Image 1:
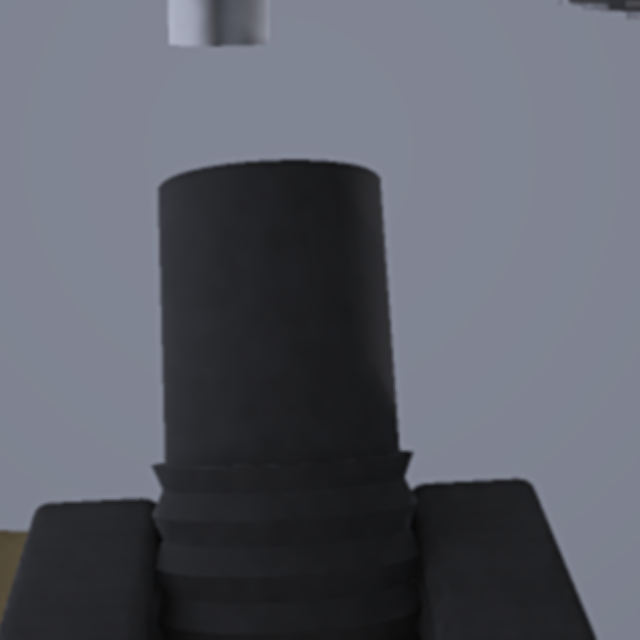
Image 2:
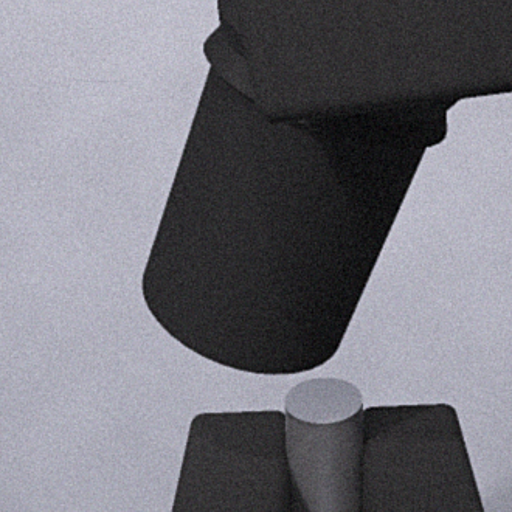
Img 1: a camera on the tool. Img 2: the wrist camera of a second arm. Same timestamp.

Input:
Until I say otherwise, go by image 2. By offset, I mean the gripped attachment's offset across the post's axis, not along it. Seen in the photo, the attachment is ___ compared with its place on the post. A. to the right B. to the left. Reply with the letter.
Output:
B

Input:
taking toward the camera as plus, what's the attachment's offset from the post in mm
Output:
+2.4 mm

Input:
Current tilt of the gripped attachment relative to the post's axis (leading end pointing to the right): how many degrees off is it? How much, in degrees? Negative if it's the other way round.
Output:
-21

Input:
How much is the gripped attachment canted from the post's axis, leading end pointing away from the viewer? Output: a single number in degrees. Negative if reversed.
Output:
7

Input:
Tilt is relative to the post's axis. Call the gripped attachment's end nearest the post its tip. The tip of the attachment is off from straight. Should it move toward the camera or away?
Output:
toward

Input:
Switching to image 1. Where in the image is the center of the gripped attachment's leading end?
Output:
(269,183)

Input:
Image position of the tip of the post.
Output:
(218,43)

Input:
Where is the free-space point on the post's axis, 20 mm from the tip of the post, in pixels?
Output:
(221,314)

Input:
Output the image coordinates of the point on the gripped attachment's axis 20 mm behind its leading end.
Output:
(282,447)

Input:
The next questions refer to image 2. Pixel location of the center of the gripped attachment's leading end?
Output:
(243,305)

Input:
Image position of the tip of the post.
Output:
(323,399)

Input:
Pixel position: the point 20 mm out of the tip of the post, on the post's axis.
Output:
(317,193)

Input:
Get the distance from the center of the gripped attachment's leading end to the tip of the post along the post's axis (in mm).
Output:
11.2

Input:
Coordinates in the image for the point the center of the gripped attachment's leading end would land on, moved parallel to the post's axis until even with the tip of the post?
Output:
(250,420)

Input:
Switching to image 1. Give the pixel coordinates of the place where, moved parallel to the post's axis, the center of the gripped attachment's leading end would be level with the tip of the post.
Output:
(268,38)

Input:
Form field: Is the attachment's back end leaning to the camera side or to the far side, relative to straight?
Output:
The back end leans 22° to the camera side.

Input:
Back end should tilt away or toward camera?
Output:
away
